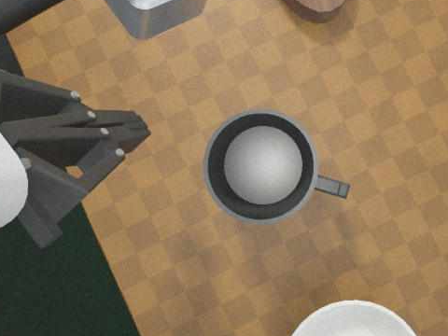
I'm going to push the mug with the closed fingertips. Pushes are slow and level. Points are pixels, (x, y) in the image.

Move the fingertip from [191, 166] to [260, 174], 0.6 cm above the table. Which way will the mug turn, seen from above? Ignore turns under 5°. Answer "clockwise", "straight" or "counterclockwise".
counterclockwise
